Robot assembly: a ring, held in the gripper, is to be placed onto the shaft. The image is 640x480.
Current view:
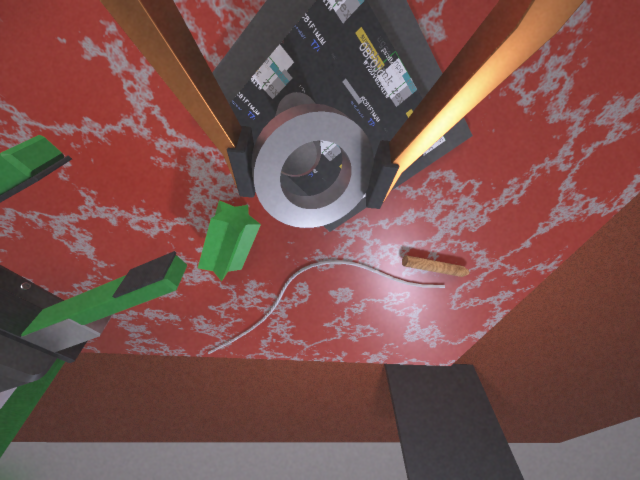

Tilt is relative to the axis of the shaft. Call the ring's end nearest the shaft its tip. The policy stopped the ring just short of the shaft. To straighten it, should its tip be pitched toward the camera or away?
Its tip should be pitched toward the camera.
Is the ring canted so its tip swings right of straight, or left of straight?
Left
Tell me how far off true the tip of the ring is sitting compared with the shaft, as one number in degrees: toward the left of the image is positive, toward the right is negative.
14.3°
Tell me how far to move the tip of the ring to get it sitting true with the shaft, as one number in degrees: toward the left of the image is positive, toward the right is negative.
-14.3°
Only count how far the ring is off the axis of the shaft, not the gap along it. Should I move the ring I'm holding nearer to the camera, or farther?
I should move it nearer.
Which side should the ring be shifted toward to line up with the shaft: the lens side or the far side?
the lens side
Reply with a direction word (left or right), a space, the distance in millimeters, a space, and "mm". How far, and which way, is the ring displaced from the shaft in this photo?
right 7.3 mm
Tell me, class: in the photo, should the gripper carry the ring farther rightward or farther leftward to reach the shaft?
It should carry it farther leftward.
